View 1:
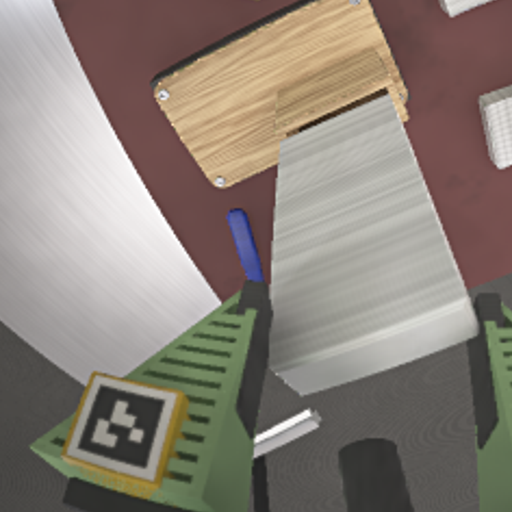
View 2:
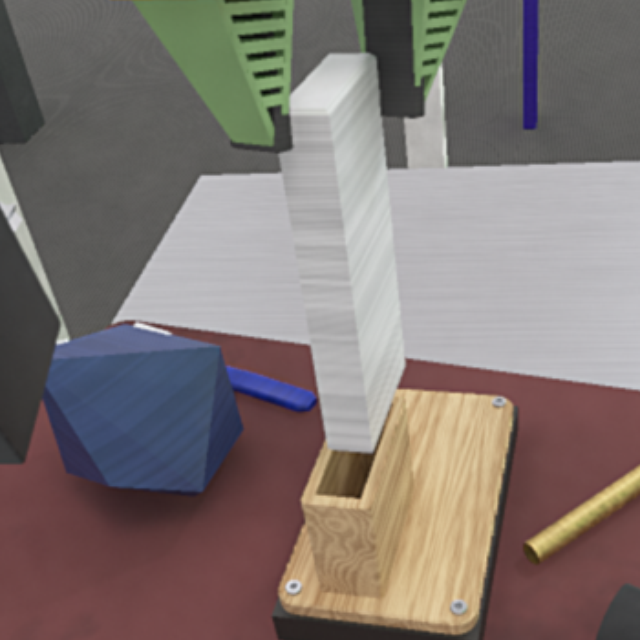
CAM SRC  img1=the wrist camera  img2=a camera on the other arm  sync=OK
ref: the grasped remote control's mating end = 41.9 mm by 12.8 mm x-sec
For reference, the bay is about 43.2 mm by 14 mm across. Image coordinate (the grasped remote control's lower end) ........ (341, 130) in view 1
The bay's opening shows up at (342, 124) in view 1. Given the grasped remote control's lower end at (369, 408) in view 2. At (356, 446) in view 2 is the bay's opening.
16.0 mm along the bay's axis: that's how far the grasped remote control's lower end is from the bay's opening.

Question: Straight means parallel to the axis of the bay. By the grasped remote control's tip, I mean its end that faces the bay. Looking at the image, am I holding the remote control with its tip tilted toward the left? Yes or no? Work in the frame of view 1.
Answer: No
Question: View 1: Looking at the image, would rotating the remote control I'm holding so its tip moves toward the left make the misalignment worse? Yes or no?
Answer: No
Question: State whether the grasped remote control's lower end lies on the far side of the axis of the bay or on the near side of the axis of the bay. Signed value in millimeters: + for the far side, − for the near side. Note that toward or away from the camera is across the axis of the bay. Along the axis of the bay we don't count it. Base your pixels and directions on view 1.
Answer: -5.8
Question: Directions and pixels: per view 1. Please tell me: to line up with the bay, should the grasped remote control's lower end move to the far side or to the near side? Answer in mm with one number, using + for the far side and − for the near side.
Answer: 5.8
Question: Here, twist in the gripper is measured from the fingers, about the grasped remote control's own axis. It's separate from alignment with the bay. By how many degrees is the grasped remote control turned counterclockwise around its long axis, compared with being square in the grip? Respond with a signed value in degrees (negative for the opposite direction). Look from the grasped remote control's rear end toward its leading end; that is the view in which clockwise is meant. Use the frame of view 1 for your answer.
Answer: 25
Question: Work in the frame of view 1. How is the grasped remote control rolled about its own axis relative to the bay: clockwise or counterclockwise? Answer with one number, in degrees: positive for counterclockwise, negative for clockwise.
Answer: 0
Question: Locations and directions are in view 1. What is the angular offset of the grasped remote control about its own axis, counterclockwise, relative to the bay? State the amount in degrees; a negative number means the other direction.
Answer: 0
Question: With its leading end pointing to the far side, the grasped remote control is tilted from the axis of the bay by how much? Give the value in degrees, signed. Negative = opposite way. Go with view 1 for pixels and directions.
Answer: -1
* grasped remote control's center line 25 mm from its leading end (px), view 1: (346, 168)
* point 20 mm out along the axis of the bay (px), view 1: (348, 149)
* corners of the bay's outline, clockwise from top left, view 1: (285, 133), (386, 86), (399, 116), (301, 161)
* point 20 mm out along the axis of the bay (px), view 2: (348, 395)
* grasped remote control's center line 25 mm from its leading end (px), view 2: (360, 336)
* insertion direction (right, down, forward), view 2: [0.08, 0.78, 0.62]
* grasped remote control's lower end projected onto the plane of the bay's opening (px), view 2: (374, 448)
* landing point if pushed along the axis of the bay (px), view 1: (336, 112)
